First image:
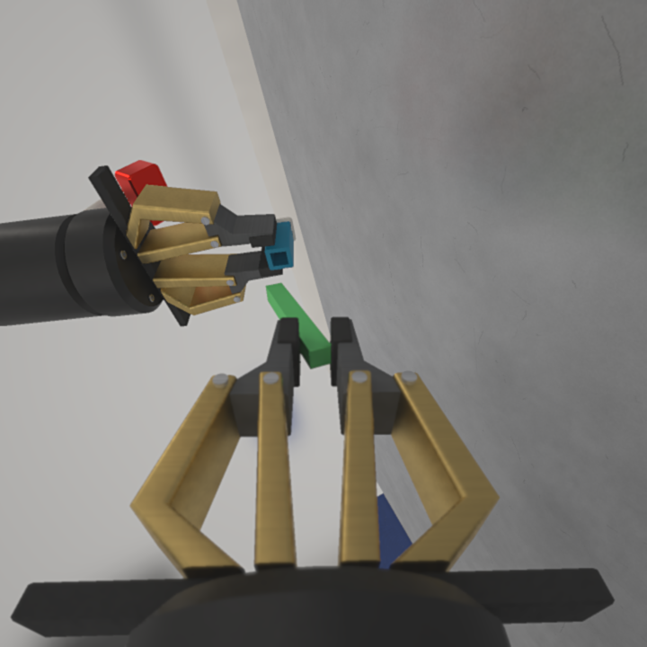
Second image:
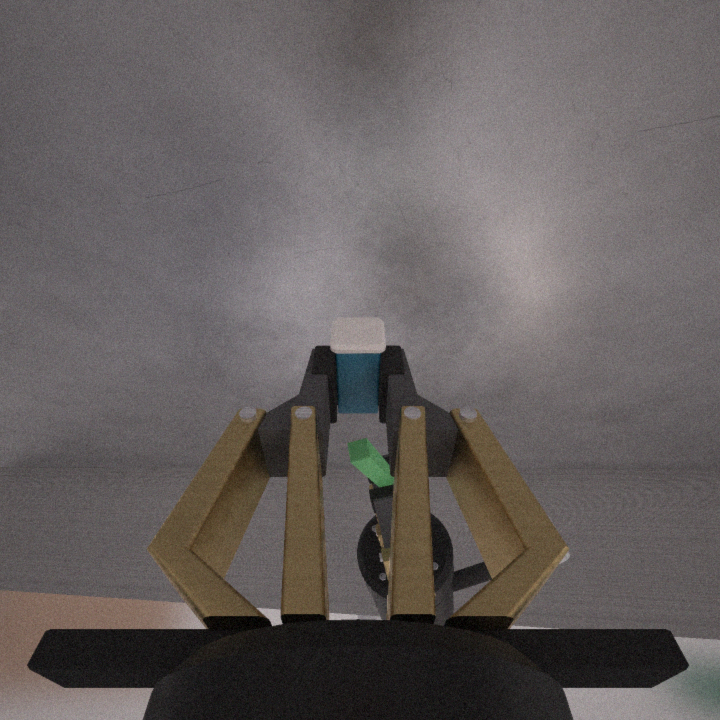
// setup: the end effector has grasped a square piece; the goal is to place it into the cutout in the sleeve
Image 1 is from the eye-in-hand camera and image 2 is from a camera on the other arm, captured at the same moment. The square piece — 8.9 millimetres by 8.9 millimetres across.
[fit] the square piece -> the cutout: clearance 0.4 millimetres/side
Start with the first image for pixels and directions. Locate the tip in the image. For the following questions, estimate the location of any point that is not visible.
(274, 291)

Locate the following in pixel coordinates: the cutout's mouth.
(279, 259)

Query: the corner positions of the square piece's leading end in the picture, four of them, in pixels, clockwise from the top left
(266, 286), (280, 283), (282, 296), (268, 299)

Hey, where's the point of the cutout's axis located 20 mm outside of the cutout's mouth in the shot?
(278, 280)

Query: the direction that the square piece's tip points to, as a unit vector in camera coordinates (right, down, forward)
[-0.37, -0.44, 0.82]

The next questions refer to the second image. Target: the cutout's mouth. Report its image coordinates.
(358, 399)

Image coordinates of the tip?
(358, 449)

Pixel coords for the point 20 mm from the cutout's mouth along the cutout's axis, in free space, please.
(358, 432)

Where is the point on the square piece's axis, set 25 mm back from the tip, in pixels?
(371, 463)

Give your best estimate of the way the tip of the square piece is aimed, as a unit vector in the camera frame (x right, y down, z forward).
[-0.27, -0.47, -0.84]

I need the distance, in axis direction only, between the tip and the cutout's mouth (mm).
28.9

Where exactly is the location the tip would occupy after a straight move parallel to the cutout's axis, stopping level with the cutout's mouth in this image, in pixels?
(358, 403)

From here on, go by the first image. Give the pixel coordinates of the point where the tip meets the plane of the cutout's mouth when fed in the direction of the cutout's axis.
(276, 259)

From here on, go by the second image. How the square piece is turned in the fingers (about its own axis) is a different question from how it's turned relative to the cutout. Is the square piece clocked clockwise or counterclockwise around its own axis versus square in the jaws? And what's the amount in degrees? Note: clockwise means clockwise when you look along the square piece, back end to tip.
3° counterclockwise

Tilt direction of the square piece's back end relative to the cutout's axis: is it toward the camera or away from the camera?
Away

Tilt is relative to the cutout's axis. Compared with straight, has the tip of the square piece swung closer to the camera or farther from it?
closer

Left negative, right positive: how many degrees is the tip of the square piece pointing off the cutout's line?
-15°

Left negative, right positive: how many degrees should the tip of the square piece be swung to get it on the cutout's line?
15°

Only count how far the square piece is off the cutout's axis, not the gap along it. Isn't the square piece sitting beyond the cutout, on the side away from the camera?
No

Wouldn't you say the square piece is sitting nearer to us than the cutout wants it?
Yes

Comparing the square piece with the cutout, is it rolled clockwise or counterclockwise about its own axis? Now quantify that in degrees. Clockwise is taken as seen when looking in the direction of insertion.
7° clockwise
